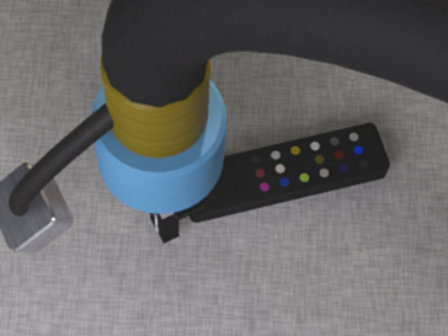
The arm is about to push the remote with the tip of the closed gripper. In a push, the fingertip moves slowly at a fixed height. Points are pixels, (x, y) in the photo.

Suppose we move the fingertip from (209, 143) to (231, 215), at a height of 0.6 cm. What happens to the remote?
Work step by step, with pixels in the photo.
In the photo, it goes mostly down.
The center of mass is at (284, 172).
The push's line passes left of the center of mass.
Pushing down, left of the center of mass, turns it counterclockwise.
Answer: It slides, and turns counterclockwise by about 35° (seen from above).
